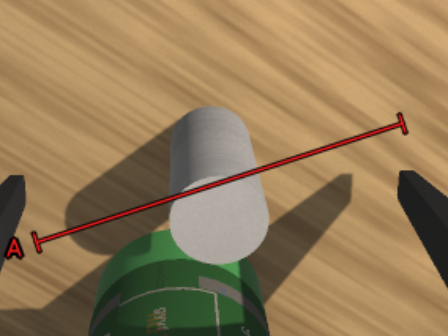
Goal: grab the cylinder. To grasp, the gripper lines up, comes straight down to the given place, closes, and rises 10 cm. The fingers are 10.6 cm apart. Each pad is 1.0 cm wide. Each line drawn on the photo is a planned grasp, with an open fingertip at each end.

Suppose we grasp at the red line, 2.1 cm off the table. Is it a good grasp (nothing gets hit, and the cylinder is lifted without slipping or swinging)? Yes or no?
Yes
